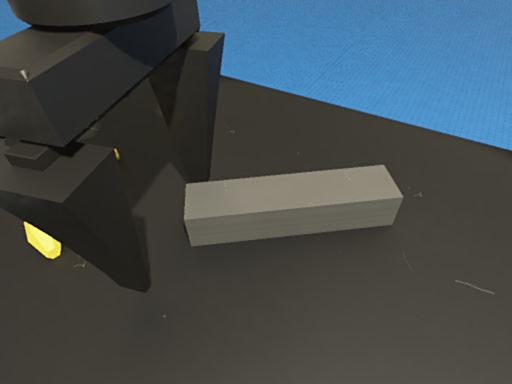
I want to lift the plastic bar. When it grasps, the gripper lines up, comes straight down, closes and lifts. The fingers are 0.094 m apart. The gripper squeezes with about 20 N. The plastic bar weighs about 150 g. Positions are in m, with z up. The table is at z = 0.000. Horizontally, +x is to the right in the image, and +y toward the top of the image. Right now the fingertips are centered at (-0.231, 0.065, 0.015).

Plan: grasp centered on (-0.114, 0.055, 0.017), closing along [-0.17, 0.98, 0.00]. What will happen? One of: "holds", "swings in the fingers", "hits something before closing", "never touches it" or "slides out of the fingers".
hits something before closing
